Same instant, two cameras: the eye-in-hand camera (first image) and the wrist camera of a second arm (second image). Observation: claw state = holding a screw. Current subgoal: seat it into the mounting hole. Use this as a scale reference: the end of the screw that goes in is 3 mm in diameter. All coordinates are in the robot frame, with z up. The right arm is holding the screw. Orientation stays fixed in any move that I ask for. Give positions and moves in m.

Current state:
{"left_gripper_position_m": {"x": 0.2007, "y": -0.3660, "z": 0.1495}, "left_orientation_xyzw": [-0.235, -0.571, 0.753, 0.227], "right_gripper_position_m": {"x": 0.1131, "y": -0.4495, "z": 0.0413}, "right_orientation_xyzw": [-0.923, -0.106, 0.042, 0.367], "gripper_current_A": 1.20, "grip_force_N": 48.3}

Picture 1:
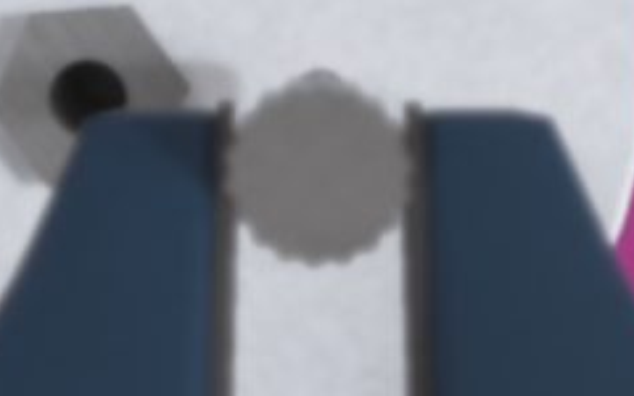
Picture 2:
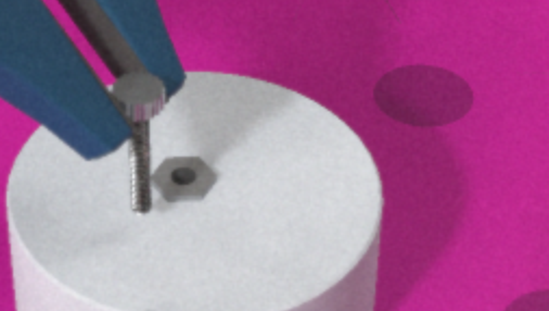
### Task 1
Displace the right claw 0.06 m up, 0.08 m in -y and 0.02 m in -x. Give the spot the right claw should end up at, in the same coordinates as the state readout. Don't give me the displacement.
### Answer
{"x": 0.0931, "y": -0.5295, "z": 0.1013}

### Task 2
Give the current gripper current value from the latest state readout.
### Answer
1.20 A
